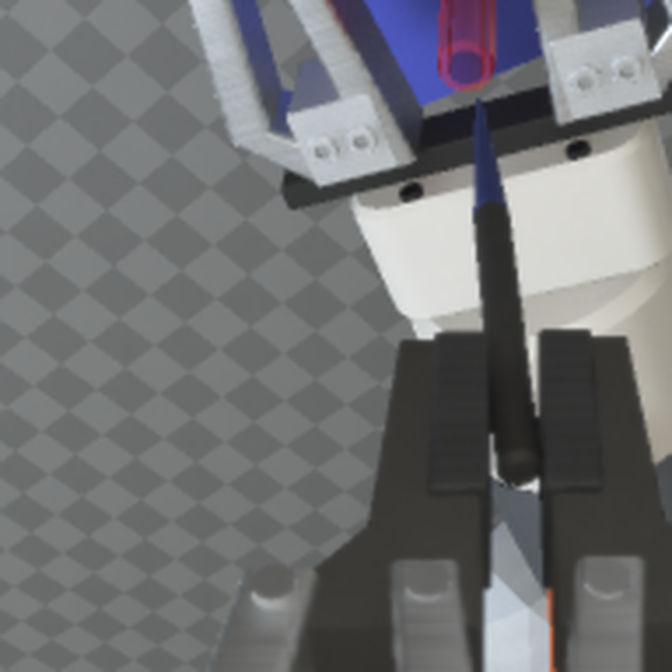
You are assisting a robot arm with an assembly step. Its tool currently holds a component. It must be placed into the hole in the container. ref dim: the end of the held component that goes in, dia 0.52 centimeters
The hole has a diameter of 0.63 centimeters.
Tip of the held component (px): (478, 100)
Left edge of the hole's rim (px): (447, 67)
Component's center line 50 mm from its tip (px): (497, 267)
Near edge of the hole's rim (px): (466, 50)
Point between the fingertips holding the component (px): (513, 383)
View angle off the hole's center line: 29°
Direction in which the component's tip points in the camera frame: [-0.04, -0.63, 0.77]
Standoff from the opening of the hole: 10.4 mm
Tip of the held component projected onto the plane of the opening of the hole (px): (479, 68)
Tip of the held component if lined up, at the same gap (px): (465, 99)
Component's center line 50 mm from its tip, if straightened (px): (476, 289)

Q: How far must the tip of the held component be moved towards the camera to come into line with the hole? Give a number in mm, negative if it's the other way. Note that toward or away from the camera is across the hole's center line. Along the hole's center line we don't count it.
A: 0.1

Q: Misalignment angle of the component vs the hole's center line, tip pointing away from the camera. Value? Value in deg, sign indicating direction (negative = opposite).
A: 4

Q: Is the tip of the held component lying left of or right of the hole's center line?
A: Right

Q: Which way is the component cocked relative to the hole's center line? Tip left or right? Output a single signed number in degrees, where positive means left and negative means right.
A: 3

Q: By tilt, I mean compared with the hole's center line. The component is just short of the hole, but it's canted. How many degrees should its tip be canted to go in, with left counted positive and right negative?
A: -3°
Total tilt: 5°
